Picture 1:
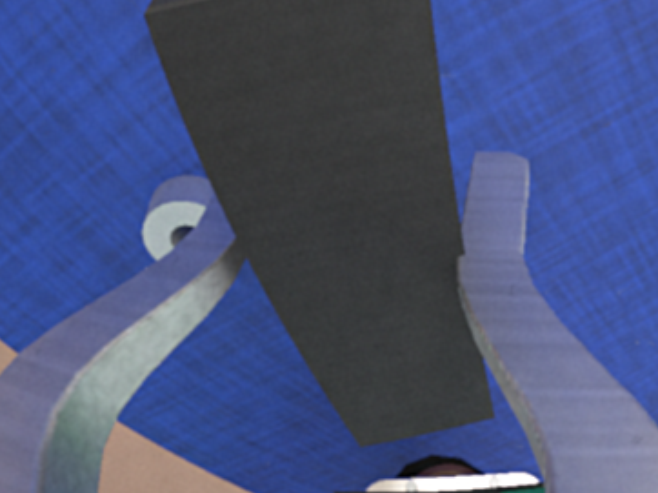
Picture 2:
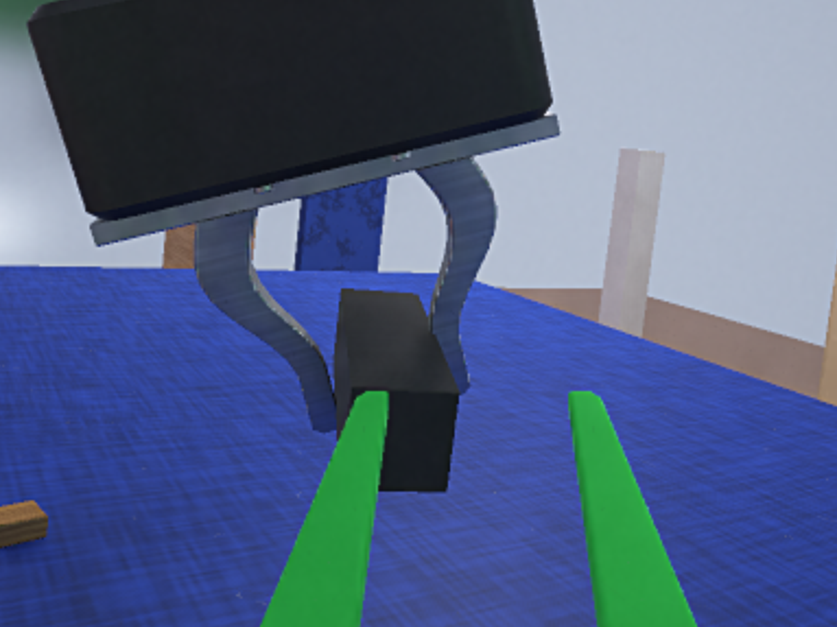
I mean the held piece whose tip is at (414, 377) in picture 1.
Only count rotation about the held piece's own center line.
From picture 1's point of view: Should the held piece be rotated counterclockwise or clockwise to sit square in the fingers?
clockwise

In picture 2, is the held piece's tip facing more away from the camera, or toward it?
toward
